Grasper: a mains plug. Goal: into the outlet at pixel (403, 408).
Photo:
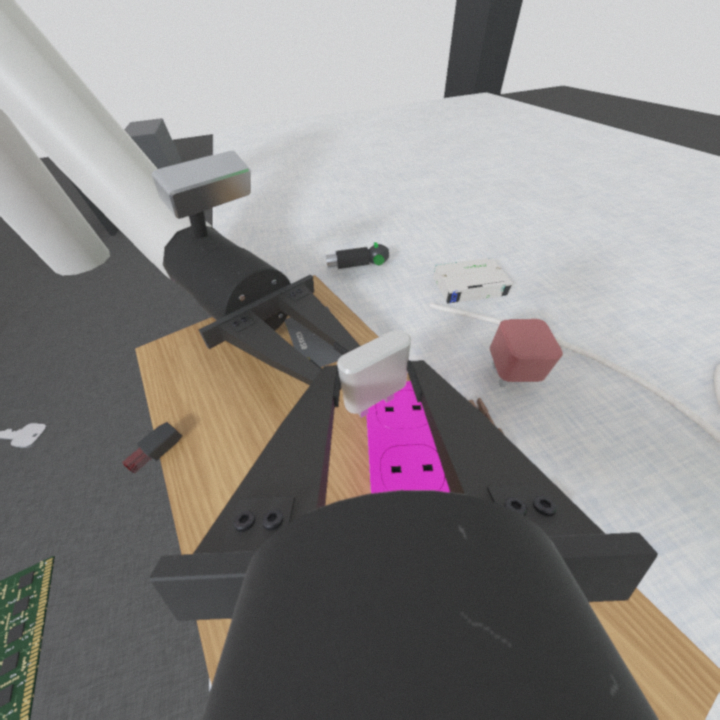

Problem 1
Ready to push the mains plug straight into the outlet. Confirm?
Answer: No. Roll the mains plug 30 deg clockwise, as seen from its top. Shift the mains plug 0.0204 m right and 0.0140 m farther from the camera. Then guide it straight in.
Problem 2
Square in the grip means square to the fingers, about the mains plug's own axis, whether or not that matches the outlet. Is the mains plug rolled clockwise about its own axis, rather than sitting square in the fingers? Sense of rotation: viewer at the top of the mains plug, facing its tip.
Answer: no
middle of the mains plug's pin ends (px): [376, 406]
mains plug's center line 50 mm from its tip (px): [375, 362]
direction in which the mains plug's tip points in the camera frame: [0.05, 0.64, 0.77]
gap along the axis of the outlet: 0.0236 m
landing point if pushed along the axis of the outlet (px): [376, 422]
